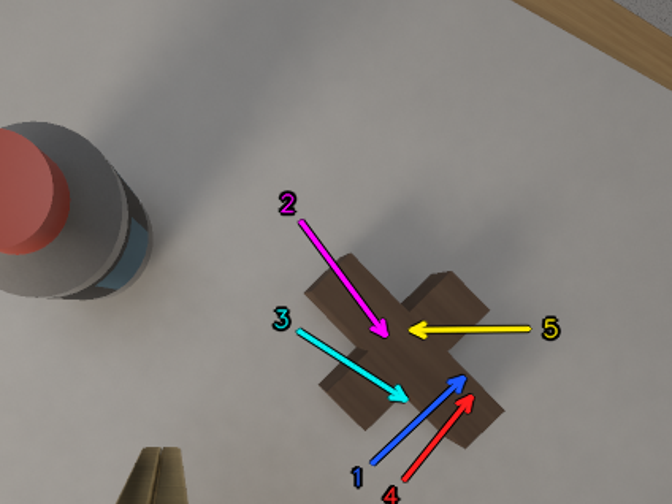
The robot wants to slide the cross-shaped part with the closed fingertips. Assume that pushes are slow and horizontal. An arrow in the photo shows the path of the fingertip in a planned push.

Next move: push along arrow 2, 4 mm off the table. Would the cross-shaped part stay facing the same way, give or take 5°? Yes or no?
Yes

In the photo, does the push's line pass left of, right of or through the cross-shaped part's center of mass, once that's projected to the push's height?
Through it

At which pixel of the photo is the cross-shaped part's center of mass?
[399, 349]

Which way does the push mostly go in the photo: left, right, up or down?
down

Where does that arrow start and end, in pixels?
From [301, 222] to [385, 334]
